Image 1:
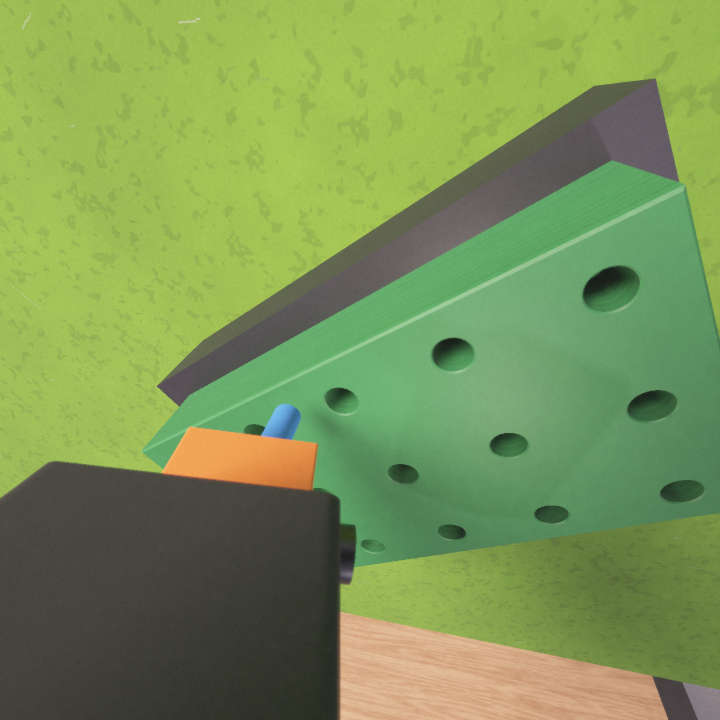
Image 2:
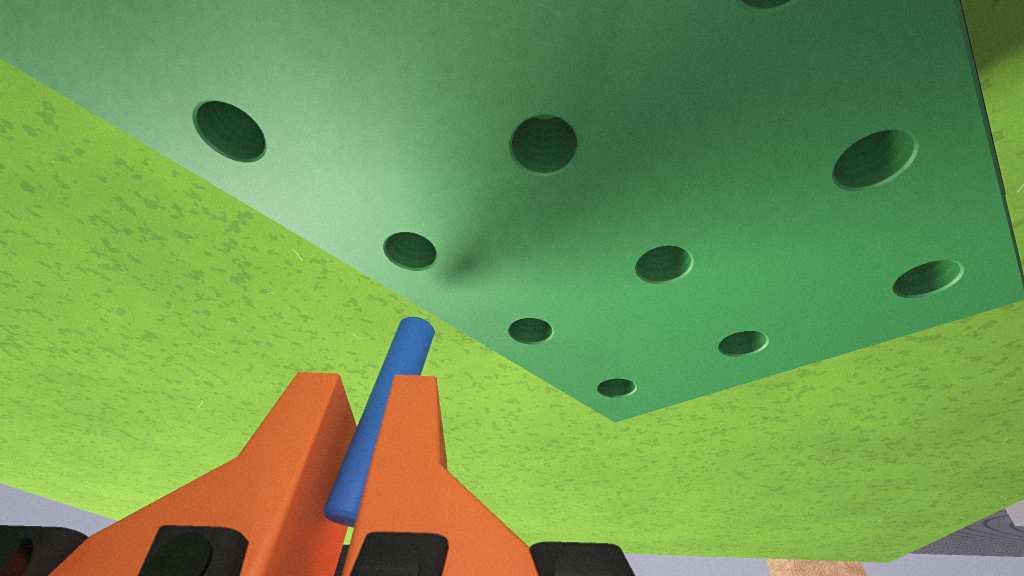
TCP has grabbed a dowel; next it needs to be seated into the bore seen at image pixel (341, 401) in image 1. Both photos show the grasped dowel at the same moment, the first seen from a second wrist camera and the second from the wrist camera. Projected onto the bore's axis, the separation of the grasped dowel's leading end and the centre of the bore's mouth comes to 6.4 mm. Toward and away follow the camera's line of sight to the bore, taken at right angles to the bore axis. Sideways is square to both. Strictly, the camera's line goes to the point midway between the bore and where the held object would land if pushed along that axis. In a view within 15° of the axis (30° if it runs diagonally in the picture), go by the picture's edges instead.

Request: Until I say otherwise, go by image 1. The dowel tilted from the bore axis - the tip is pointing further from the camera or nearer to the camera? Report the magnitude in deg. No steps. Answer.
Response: further, 6°
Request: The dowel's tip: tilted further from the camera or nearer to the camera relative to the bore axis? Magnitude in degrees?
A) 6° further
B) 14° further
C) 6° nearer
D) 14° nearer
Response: A
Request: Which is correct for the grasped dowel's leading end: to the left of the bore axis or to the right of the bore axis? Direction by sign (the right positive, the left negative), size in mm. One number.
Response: -9.3
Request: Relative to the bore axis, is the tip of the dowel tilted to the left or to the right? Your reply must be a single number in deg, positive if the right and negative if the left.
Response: -1
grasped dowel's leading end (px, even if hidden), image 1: (288, 413)
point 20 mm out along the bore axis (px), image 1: (315, 478)
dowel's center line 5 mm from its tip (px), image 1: (280, 429)
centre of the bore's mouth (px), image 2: (410, 252)
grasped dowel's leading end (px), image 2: (418, 326)
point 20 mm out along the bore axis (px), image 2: (375, 371)
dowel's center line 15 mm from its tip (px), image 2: (384, 415)
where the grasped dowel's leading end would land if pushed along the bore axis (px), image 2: (425, 294)
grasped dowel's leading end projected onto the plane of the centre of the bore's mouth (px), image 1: (298, 393)
